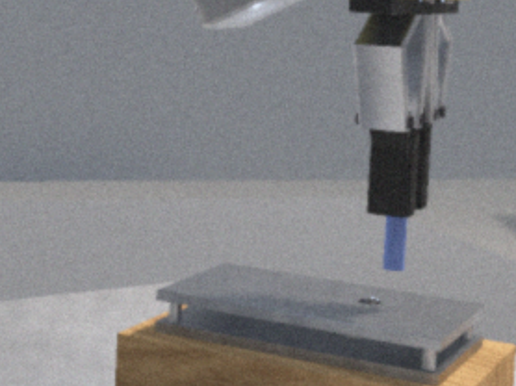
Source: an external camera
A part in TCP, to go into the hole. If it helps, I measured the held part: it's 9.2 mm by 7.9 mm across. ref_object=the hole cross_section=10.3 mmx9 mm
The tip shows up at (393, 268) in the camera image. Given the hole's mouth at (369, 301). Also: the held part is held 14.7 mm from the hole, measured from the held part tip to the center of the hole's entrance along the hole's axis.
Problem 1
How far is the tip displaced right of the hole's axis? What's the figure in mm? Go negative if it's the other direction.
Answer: 8
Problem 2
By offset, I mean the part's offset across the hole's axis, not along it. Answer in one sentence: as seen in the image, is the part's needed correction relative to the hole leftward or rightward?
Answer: Its needed correction is leftward.
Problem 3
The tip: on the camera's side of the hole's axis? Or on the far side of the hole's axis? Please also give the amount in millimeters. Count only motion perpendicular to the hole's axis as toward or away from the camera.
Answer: Can't tell exactly from this view: somewhere between 16 mm to the camera's side and 3 mm to the camera's side. I'd look again from closer, or from another side.
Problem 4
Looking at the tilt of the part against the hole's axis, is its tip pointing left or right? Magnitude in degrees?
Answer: 0 deg
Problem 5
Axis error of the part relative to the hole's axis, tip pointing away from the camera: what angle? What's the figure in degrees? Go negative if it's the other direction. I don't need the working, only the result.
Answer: 0
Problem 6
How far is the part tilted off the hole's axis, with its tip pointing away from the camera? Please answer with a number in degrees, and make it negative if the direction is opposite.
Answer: 0
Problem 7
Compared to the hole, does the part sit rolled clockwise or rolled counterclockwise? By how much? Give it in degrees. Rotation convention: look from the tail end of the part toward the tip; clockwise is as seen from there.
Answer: Unclear from this view: somewhere between 19 deg clockwise and 16 deg counterclockwise. I'd look again from closer, or from another side.
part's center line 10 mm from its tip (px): (395, 242)
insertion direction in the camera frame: [-0.05, 1.00, 0.05]
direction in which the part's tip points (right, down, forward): [-0.06, 1.00, 0.04]
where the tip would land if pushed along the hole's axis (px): (391, 307)
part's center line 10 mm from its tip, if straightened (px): (395, 242)
